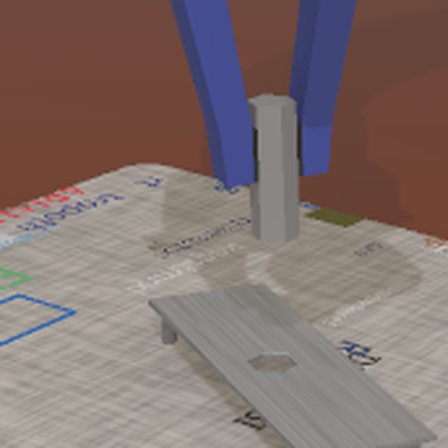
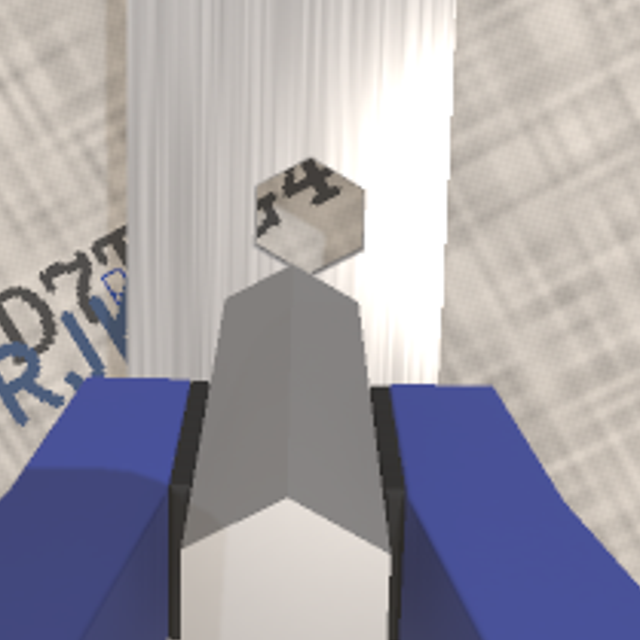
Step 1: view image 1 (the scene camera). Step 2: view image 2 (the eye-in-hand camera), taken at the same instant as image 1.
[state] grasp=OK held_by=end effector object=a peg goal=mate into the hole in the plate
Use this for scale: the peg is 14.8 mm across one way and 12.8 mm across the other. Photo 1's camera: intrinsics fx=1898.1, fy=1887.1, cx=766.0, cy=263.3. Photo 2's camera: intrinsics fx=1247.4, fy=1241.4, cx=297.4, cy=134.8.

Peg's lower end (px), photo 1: x=275, y=235
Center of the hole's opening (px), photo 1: x=272, y=362
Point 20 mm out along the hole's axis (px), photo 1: x=274, y=305
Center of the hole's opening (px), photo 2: x=309, y=218
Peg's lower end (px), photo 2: x=290, y=336
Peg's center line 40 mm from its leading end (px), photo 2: x=285, y=567
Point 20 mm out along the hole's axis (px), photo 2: x=302, y=262
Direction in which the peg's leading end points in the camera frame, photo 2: [0.00, -0.22, 0.98]
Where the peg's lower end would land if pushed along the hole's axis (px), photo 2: x=309, y=221
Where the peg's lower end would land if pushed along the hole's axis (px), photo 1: x=272, y=361
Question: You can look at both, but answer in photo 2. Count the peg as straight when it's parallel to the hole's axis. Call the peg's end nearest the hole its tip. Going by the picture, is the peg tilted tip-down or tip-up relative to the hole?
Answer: tip-up
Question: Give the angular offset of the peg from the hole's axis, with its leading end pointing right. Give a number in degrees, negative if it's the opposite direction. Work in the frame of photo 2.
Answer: -3
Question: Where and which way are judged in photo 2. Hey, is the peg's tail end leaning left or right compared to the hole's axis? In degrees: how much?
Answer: Right, 3 degrees
